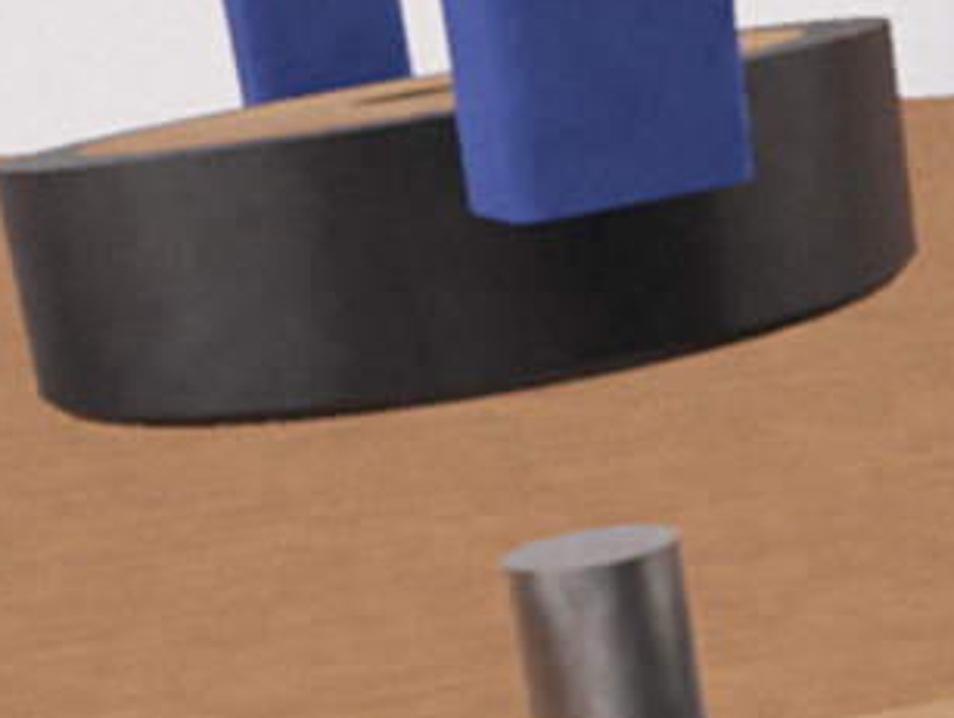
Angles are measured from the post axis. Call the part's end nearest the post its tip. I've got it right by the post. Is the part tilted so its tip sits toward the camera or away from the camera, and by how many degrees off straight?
Tip away from the camera, 3°
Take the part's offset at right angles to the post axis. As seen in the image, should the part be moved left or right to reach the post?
Right
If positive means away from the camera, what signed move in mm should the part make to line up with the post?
-8.6 mm
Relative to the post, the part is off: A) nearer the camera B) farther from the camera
B
